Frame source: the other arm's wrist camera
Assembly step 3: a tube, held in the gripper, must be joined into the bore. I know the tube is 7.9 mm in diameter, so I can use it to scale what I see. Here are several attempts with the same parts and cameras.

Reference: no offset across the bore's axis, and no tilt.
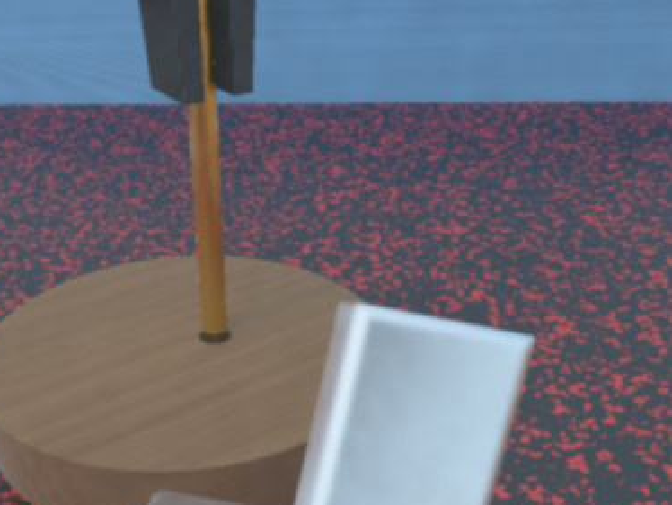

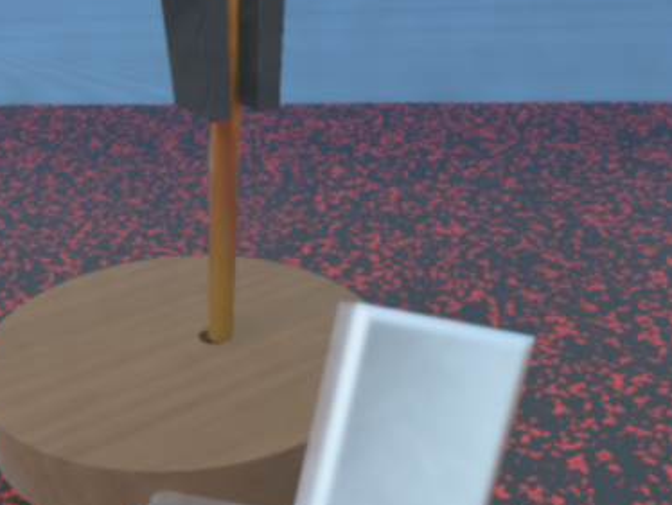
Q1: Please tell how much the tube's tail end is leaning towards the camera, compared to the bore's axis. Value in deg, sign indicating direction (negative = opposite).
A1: +5.0
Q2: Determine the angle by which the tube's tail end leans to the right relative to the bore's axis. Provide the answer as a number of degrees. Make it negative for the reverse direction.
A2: +3.5

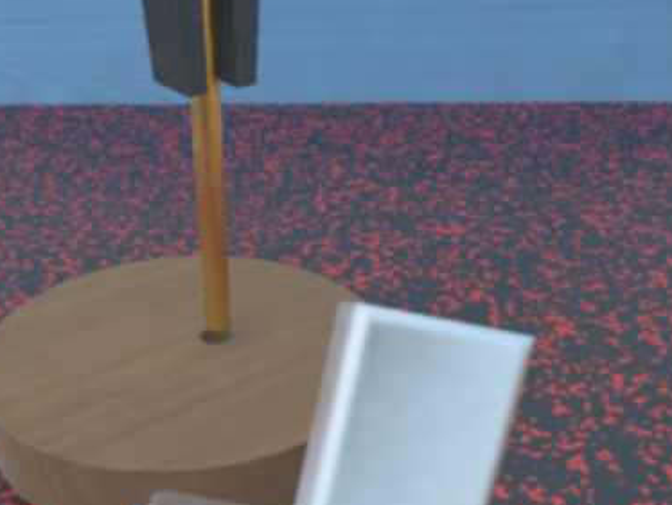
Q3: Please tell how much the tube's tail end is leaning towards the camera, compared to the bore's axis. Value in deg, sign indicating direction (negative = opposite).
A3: -0.4
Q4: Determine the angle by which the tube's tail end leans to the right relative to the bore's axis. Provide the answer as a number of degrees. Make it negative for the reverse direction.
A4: -0.2

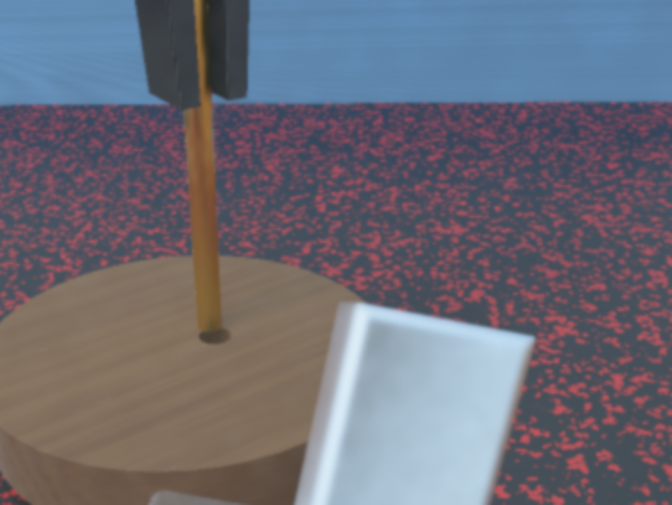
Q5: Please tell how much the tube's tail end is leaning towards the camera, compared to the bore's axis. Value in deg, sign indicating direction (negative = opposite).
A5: +0.3
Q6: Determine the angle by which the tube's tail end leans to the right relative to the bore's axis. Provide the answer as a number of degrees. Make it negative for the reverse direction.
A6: +0.3

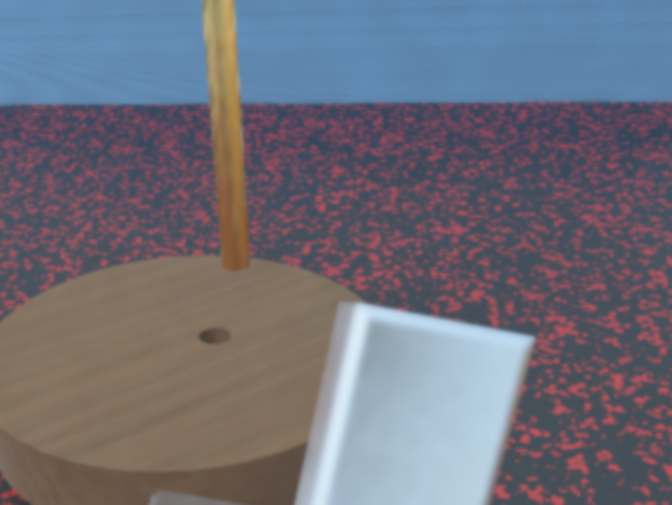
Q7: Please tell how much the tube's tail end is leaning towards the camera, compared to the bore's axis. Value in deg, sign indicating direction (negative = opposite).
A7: -3.2
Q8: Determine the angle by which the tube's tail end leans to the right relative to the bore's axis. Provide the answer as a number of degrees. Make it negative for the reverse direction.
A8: -1.7

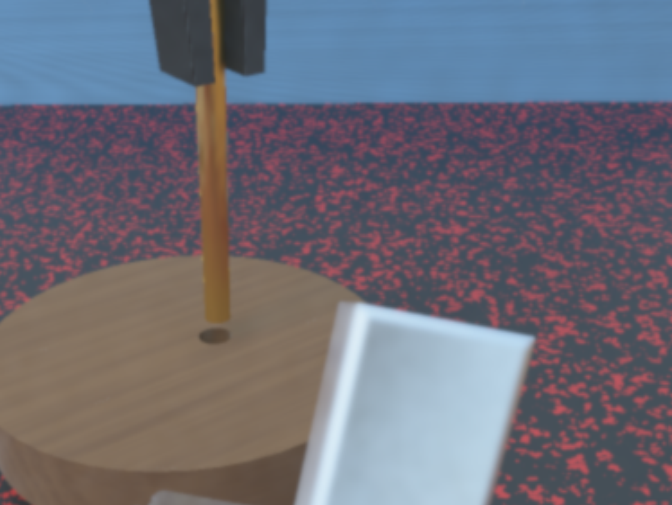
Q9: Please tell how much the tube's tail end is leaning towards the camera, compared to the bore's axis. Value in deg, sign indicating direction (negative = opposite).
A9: 0.0
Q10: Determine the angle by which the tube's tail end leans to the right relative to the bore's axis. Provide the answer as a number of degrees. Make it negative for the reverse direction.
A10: +1.2

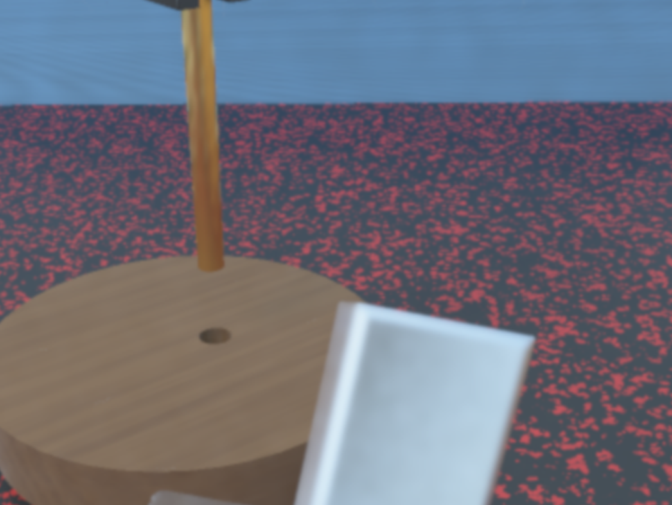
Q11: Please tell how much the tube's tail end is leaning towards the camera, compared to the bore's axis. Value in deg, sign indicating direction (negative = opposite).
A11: 0.0
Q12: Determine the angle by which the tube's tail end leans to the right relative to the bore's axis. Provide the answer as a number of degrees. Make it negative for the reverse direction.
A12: 0.0

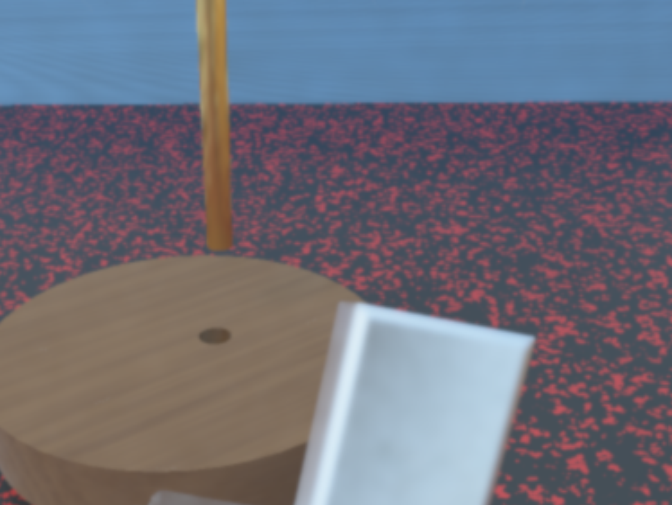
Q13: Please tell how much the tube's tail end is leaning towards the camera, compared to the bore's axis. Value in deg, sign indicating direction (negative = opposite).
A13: -0.5
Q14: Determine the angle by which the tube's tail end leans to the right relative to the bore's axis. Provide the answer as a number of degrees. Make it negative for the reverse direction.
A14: +0.7
